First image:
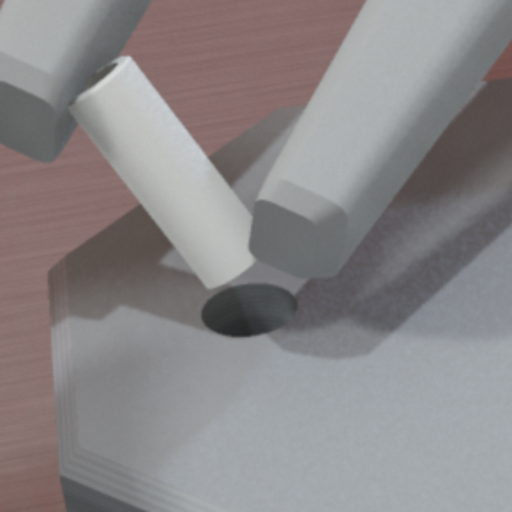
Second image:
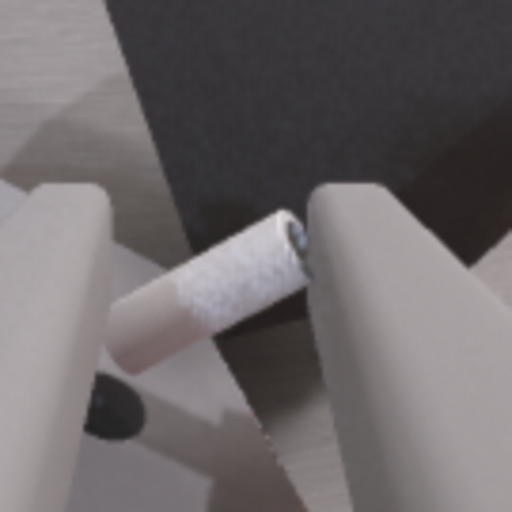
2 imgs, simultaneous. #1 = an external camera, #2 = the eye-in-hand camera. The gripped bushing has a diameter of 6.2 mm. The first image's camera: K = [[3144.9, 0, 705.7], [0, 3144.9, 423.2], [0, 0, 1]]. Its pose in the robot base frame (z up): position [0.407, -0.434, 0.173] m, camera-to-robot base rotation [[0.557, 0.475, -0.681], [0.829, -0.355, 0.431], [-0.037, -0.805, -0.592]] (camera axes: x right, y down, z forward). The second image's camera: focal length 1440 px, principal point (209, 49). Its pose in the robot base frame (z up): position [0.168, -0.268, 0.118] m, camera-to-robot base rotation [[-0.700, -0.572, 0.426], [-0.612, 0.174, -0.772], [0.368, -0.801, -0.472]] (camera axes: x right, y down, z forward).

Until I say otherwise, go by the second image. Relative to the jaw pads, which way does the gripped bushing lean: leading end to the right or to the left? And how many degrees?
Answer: Left, 54.3 deg
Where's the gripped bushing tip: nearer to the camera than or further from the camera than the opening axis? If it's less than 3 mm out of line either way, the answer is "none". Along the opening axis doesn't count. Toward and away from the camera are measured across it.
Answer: none
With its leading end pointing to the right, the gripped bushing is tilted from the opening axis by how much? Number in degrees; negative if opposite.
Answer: -31.9
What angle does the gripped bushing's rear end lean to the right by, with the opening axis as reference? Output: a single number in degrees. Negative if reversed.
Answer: +31.9
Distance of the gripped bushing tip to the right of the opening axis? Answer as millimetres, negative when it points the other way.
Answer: -1
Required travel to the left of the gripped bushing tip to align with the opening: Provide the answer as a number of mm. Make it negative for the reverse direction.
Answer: -1
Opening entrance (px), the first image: (249, 309)
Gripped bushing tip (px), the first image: (238, 263)
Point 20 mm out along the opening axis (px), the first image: (217, 94)
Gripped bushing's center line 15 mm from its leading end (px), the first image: (121, 112)
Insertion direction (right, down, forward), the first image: [0.04, 0.81, 0.59]
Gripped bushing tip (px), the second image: (121, 341)
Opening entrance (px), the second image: (104, 405)
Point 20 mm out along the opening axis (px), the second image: (188, 231)
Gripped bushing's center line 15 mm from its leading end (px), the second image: (267, 262)
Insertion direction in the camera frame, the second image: [-0.37, 0.80, 0.47]
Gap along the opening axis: 6 mm
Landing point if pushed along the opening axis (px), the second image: (99, 388)
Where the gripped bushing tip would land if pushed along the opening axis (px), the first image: (247, 323)
